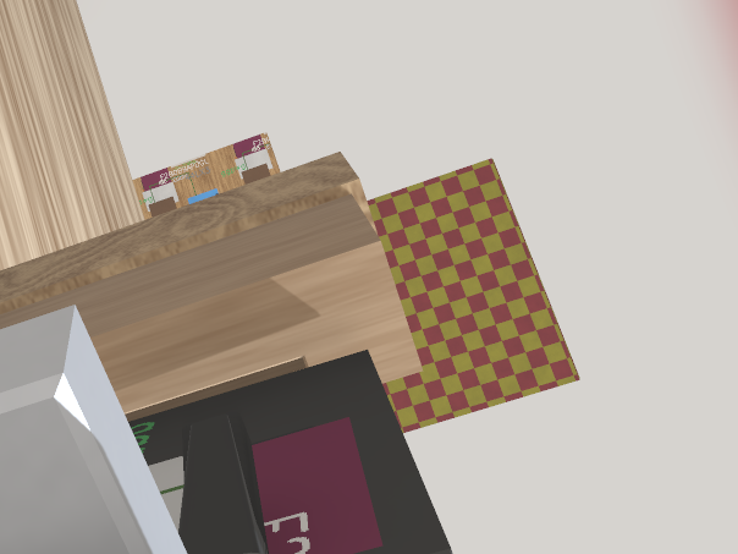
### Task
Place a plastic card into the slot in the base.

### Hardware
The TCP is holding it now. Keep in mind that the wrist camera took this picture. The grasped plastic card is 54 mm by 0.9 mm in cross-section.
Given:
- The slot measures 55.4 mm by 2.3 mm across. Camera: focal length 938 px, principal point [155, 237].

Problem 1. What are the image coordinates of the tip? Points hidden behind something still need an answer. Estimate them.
[236, 391]
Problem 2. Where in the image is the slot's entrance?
[173, 405]
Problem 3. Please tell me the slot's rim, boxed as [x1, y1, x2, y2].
[45, 358, 306, 450]
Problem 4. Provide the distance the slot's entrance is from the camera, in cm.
19.3 cm
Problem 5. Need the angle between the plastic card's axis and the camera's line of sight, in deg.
17°
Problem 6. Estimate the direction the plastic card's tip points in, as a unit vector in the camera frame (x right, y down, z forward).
[0.12, -0.12, 0.98]
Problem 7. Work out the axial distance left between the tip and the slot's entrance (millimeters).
1.9 mm
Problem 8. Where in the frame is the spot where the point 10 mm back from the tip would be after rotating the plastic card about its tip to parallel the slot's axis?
[237, 414]
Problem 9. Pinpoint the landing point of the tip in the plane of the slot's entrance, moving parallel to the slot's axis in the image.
[235, 387]
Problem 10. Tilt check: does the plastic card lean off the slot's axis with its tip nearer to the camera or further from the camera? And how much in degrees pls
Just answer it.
further, 9°
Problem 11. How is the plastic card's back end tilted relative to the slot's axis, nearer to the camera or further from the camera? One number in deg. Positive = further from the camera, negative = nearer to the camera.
-9
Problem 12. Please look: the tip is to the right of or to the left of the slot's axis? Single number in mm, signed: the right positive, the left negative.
12.5
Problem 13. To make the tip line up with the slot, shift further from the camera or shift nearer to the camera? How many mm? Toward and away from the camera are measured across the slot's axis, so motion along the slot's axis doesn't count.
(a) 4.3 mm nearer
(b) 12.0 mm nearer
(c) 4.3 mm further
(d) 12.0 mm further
c
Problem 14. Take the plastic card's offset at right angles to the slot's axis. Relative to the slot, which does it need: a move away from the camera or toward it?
away
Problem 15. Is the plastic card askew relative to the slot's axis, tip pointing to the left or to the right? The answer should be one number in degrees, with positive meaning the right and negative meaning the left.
4
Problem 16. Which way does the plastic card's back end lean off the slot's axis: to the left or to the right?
left
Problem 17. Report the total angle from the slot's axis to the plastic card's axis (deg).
10°
